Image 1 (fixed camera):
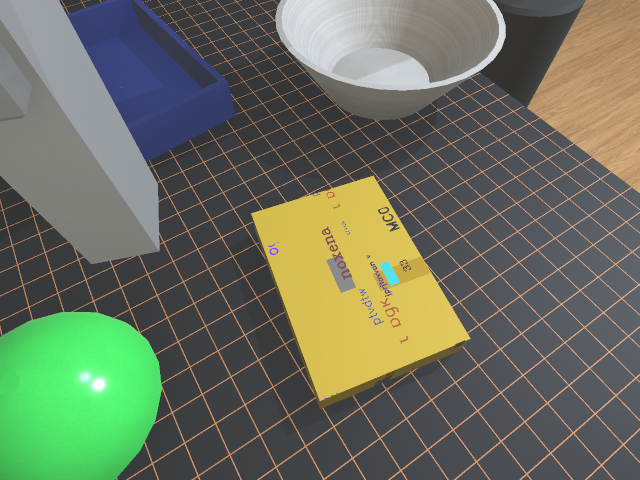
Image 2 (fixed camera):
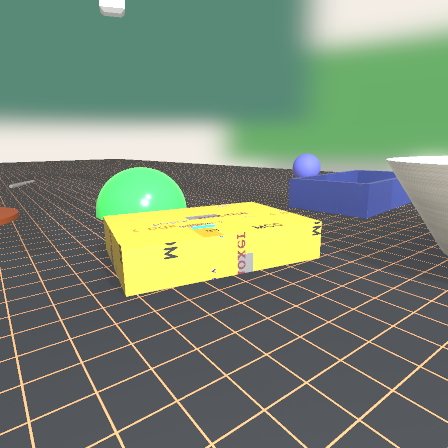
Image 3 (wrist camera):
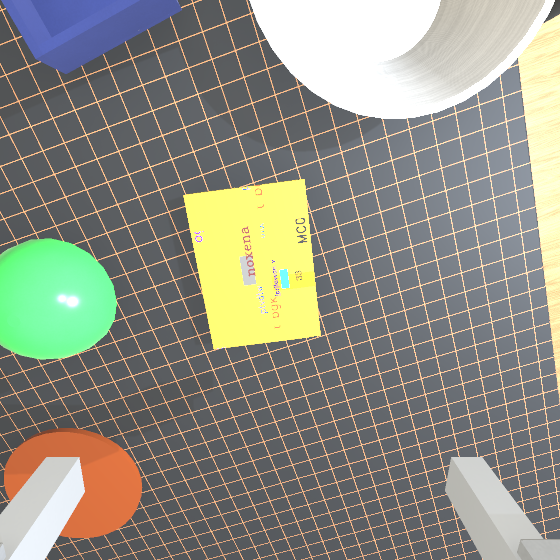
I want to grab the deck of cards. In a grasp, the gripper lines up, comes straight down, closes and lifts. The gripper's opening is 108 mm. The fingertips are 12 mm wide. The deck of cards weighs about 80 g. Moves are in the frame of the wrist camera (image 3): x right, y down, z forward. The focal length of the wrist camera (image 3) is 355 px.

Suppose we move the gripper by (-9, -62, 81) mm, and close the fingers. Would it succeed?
No

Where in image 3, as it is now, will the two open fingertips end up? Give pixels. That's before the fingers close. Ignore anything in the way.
(153, 269) and (357, 272)

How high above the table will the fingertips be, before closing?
25 mm
